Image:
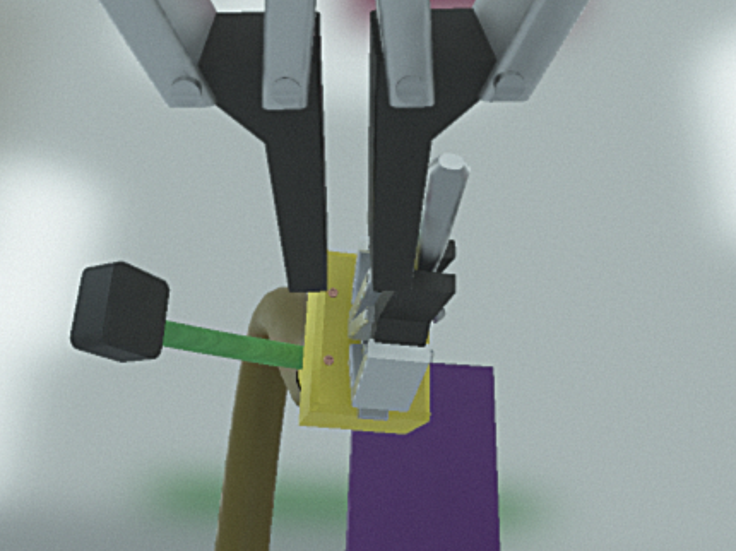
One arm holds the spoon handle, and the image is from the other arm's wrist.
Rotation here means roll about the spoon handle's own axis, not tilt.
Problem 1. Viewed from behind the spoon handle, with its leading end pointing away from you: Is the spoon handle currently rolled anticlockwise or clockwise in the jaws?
anticlockwise
